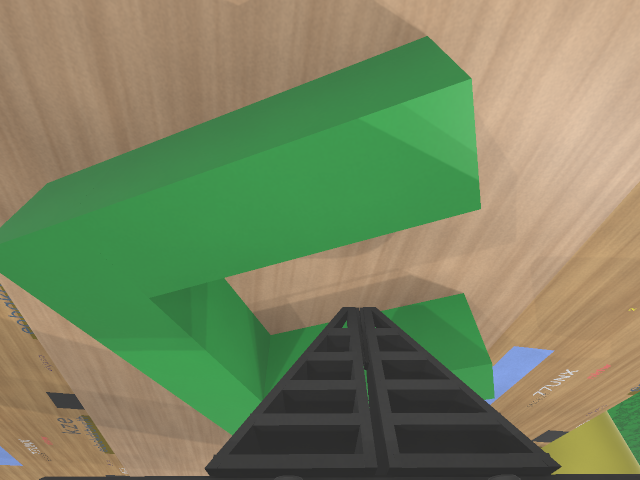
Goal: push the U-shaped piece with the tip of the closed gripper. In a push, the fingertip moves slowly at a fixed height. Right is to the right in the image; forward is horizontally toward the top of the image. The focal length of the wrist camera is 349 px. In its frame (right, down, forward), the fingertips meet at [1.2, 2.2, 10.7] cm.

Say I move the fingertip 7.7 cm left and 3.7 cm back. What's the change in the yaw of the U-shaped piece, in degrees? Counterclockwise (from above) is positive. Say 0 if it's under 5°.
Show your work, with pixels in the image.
The push goes from [358, 311] to [146, 372].
In the image, it goes mostly left.
The center of mass is at [272, 310]. Projected to the push's height, it's at [269, 332].
The push's line passes through the center of mass.
Pushing left, through the center of mass, slides it with almost no turn.
Answer: 0
